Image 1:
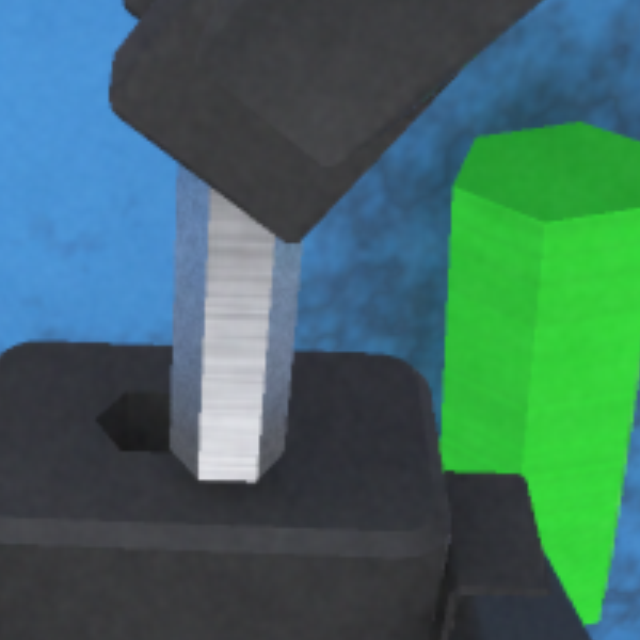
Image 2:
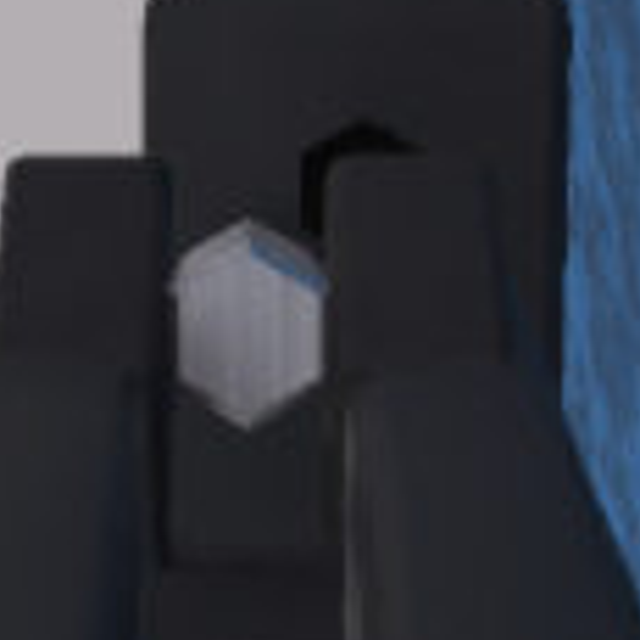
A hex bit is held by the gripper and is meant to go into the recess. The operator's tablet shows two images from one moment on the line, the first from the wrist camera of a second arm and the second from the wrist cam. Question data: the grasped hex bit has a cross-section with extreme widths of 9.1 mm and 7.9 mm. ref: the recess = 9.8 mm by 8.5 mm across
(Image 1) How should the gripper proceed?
Move the hex bit 6.2 mm left and 7.6 mm farther from the camera. Then guide it straight in.
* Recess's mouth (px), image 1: (152, 421)
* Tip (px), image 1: (226, 455)
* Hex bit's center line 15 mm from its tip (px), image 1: (236, 290)
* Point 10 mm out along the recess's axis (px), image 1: (153, 320)
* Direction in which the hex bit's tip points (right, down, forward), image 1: [-0.04, 0.75, 0.66]
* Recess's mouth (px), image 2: (366, 191)
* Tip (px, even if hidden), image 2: (248, 288)
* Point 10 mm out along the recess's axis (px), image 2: (371, 193)
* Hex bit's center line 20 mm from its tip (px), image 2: (248, 308)
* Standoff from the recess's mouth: 2.4 mm
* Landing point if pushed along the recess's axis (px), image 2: (249, 286)
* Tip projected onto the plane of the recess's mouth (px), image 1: (225, 479)
